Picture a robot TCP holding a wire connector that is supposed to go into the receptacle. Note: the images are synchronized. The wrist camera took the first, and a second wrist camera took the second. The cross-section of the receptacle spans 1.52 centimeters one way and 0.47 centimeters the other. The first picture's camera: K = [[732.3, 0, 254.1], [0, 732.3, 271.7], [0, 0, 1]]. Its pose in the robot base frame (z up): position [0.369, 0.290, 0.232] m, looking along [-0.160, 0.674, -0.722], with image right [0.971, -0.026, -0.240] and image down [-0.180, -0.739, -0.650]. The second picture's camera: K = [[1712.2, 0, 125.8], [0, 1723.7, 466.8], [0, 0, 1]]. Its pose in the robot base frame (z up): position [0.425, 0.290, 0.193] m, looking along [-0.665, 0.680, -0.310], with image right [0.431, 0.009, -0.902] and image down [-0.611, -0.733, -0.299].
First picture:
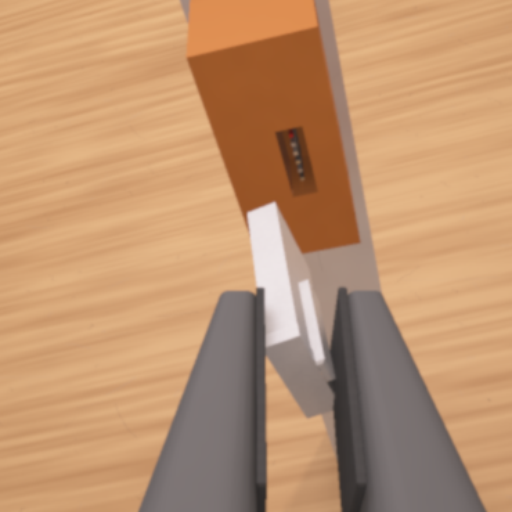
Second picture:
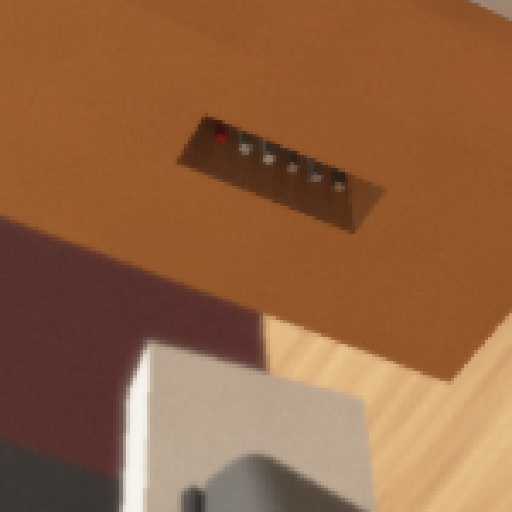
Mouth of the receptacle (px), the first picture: (297, 163)
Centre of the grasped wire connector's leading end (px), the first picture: (279, 240)
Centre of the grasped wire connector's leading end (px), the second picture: (246, 392)
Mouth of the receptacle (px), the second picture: (281, 176)
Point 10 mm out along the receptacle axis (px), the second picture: (289, 265)
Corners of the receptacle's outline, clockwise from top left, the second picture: (204, 114), (387, 189), (354, 234), (175, 162)
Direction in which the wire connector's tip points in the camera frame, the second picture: [0.03, -0.66, 0.75]
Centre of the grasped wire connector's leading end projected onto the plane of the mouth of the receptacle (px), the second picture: (236, 206)
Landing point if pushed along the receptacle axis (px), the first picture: (273, 160)
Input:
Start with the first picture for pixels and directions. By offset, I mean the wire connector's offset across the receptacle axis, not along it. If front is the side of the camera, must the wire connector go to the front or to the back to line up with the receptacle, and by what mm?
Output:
To the back, 1.2 mm.
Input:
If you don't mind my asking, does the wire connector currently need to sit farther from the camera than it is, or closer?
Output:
farther
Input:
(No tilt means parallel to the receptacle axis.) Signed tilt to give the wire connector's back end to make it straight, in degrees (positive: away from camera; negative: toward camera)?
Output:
+4.3°
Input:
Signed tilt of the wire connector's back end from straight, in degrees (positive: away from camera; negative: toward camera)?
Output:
-4.3°
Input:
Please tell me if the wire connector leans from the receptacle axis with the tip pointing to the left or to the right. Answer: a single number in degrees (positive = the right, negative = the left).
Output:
-4.1
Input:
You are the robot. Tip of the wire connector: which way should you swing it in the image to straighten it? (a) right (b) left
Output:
a
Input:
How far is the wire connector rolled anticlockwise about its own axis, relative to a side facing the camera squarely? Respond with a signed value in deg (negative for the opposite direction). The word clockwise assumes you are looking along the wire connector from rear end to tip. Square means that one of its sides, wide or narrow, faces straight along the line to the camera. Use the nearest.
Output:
13.9
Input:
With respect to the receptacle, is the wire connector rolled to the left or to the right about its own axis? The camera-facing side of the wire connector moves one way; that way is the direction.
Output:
Left
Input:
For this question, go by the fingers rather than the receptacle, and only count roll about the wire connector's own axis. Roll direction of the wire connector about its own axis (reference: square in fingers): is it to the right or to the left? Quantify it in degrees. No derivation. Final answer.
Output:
22.7° left
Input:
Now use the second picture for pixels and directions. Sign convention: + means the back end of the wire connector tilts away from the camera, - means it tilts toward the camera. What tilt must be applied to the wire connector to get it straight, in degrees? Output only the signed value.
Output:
+5.8
